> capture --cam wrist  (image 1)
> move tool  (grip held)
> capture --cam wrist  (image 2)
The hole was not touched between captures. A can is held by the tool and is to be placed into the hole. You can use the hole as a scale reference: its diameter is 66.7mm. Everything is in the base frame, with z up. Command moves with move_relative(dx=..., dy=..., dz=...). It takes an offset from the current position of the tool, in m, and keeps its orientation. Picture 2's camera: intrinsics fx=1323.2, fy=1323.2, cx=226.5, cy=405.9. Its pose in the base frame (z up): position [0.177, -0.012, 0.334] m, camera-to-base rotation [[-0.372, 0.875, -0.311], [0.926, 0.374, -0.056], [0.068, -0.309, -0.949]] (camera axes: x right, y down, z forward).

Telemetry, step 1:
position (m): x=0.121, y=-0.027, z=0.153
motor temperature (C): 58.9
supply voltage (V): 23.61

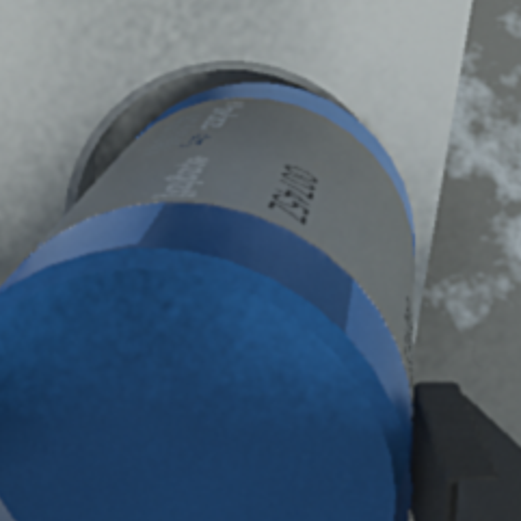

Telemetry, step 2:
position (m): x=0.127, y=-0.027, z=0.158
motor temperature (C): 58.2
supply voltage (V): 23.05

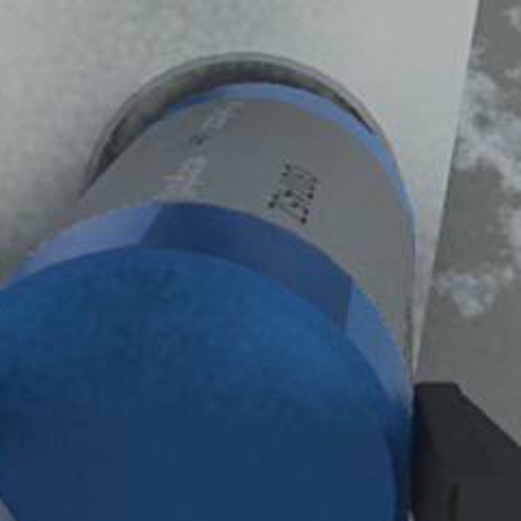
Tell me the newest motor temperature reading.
58.2 C
